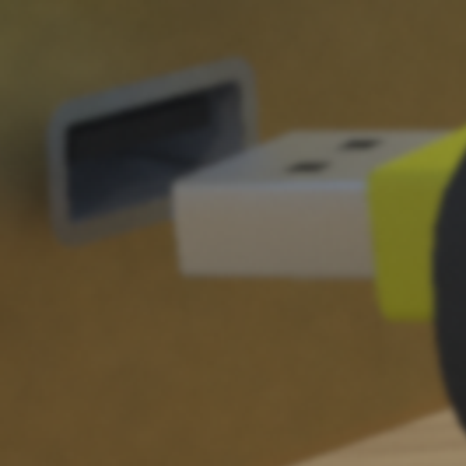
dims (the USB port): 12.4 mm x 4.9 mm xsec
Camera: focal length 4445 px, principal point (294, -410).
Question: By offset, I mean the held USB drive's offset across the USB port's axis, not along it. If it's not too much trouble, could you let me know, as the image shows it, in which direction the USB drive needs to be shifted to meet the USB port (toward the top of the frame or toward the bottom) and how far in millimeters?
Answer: Toward the top of the frame, 1.8 mm
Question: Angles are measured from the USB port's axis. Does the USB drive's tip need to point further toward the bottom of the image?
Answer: No
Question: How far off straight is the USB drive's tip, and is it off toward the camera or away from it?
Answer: 12°, toward the camera
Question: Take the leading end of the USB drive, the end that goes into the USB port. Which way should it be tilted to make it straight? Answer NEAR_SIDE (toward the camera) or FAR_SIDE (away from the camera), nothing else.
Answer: FAR_SIDE
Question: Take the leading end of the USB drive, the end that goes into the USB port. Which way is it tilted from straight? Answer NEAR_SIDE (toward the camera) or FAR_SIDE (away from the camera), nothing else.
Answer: NEAR_SIDE
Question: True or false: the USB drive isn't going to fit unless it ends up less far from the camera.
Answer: True
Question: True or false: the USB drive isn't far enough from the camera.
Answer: False
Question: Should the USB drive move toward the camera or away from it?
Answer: toward
